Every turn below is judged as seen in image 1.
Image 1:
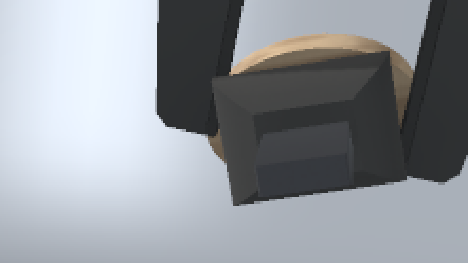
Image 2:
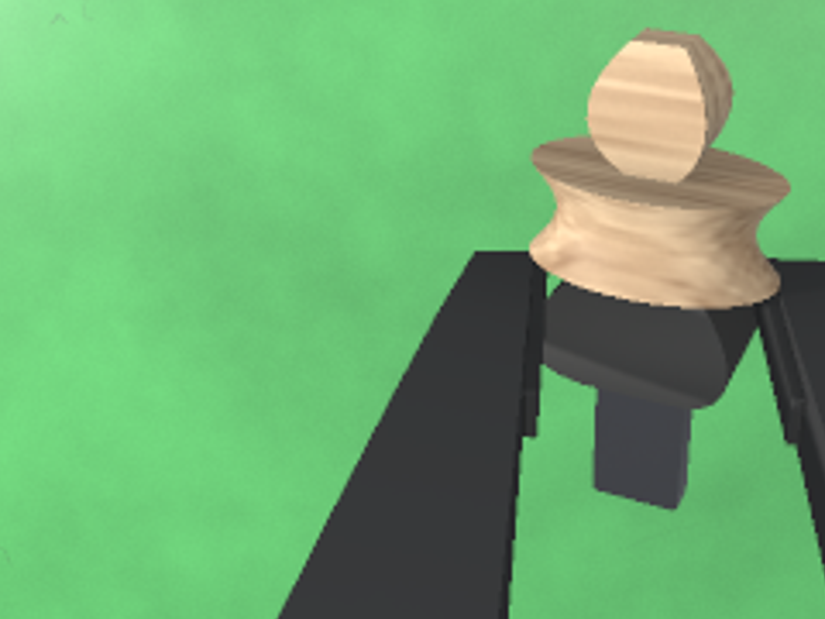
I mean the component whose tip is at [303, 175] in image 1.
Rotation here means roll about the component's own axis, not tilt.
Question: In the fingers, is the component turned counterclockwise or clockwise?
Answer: counterclockwise
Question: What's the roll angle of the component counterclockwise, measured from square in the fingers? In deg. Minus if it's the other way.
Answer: 20.6
